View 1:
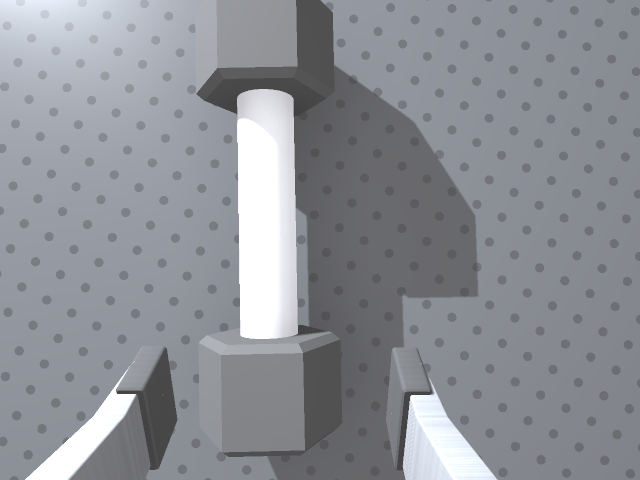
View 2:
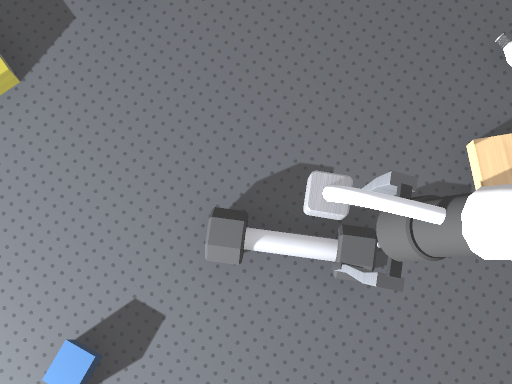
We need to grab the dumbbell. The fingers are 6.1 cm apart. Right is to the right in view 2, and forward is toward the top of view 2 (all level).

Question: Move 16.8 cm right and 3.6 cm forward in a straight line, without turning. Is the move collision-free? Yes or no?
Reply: Yes
